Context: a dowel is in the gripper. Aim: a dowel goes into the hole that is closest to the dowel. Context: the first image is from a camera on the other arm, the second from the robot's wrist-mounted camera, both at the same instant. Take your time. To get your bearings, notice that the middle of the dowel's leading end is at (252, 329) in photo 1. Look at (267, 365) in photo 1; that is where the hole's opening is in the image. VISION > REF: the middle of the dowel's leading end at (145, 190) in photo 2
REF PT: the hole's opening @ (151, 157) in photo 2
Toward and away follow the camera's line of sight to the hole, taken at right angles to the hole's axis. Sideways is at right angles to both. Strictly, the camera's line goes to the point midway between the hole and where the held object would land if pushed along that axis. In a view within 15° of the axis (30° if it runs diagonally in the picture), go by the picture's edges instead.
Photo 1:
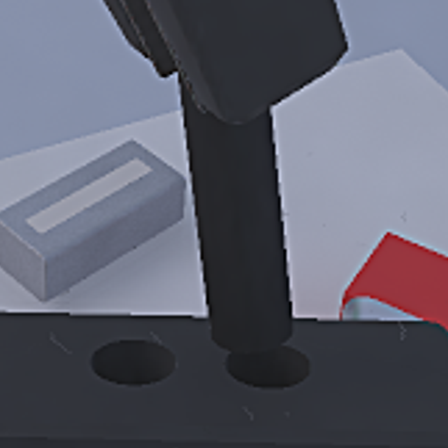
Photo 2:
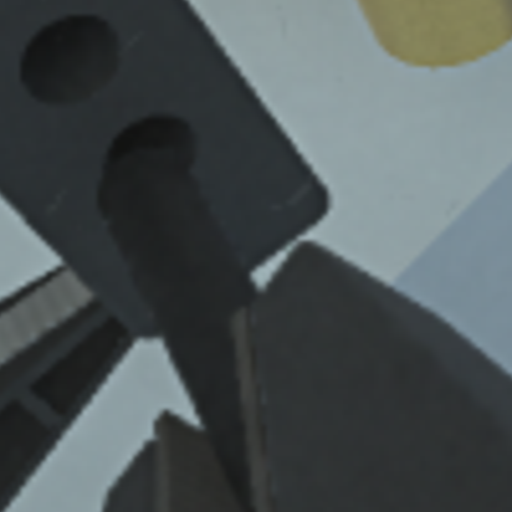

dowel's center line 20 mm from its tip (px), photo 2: (221, 335)
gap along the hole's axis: 4.8 mm
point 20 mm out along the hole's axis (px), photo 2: (248, 307)
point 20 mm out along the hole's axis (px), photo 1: (275, 176)
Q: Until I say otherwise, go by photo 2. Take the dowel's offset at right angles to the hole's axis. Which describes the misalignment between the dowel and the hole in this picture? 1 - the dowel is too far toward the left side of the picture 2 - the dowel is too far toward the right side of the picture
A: 1
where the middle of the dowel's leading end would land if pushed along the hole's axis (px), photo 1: (250, 373)
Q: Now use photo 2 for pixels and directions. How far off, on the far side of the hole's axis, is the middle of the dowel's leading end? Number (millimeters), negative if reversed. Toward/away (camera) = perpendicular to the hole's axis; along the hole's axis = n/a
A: -1.6
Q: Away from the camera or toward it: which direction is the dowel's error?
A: Toward the camera.
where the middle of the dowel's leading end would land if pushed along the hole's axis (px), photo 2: (124, 156)
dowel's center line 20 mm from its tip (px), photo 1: (230, 139)
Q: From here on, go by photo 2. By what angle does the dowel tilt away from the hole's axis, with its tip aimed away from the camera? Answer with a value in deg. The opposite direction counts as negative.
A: 7
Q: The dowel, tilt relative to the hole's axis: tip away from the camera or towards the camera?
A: away
